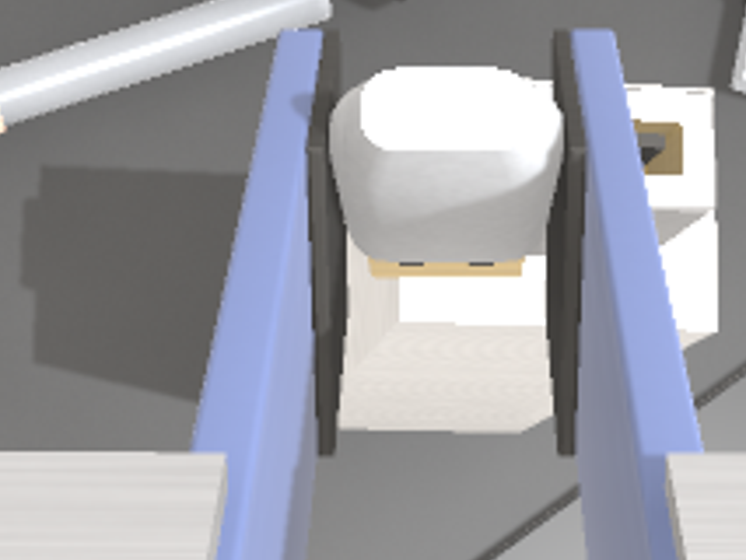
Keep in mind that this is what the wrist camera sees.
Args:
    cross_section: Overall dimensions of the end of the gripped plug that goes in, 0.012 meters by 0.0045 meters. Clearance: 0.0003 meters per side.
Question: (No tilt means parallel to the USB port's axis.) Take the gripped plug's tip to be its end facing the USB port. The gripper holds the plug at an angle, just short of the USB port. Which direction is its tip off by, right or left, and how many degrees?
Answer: Right, 10 degrees
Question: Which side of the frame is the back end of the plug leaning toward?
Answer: Left
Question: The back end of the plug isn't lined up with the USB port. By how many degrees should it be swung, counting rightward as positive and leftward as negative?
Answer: +10°
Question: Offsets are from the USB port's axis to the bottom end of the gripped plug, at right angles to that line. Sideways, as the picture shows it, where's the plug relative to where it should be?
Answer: Too far left
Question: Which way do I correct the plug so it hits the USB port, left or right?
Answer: right
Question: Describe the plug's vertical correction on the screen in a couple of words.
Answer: Move it up
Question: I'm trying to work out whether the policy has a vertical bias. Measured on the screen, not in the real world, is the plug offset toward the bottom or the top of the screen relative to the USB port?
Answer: Bottom
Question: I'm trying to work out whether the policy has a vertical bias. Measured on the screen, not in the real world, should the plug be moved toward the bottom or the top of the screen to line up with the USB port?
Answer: Top
